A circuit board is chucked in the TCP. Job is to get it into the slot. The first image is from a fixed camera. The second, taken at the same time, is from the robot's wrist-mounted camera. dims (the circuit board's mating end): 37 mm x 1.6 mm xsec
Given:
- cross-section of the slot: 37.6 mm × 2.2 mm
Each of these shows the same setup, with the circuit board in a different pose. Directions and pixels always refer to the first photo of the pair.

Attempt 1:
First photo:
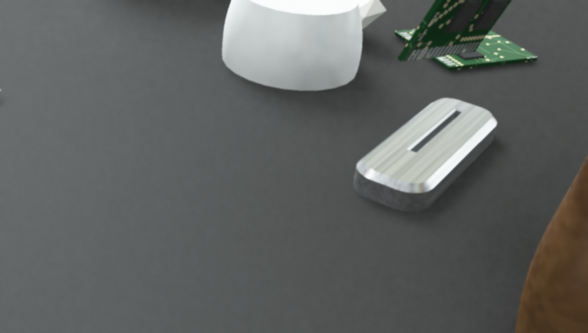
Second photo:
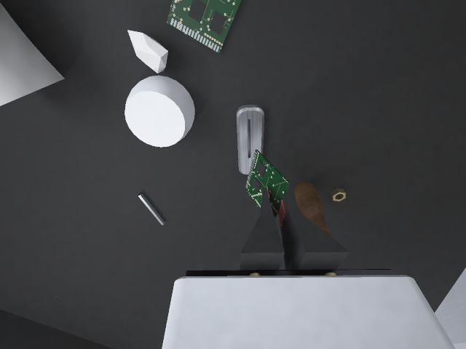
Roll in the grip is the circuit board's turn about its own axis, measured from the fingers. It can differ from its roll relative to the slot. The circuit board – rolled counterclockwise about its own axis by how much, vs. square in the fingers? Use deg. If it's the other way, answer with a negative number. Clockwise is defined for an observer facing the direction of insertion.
-12
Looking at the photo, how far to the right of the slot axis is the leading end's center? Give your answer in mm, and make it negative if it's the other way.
-4
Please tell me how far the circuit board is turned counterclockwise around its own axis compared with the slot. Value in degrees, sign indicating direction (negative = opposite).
-15
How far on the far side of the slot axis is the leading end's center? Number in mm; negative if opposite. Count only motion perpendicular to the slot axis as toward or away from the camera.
-11
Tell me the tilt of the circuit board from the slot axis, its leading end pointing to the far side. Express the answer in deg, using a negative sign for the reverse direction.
5

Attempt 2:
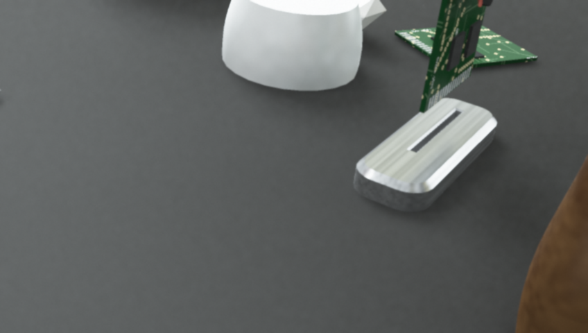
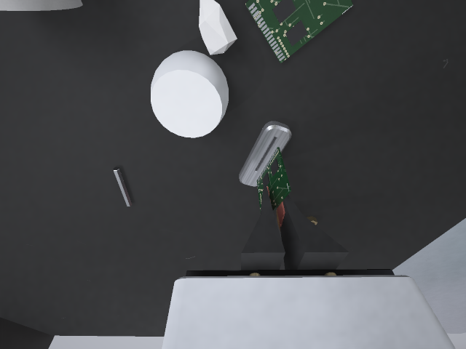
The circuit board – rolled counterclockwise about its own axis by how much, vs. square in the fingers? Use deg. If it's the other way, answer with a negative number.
-21
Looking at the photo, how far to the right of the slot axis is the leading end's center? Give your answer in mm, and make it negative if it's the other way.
0
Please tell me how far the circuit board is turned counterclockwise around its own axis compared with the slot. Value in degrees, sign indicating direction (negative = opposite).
0
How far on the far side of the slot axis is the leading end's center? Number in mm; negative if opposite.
0
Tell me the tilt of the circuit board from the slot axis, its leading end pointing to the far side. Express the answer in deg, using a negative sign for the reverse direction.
0
